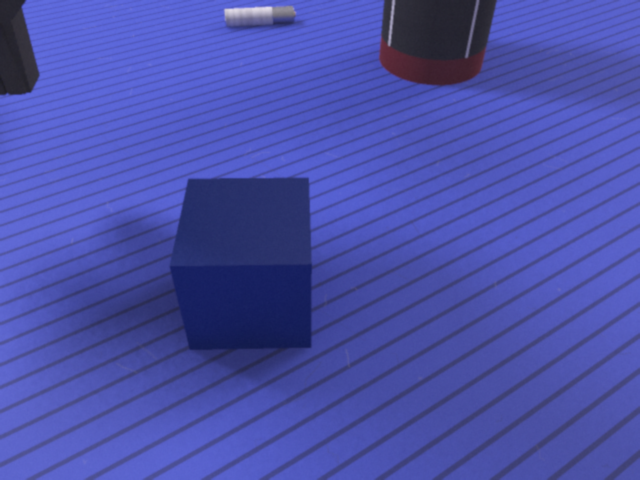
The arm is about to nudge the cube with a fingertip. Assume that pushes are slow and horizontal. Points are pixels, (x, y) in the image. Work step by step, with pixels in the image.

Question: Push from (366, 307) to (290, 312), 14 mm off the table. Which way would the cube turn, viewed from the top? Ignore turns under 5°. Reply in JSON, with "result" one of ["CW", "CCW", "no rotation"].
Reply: Center of mass: (249, 263)
Looking along the push, its line passes 17 mm left of the center of mass.
Pushing on the left turns it clockwise.
Answer: {"result": "CW"}
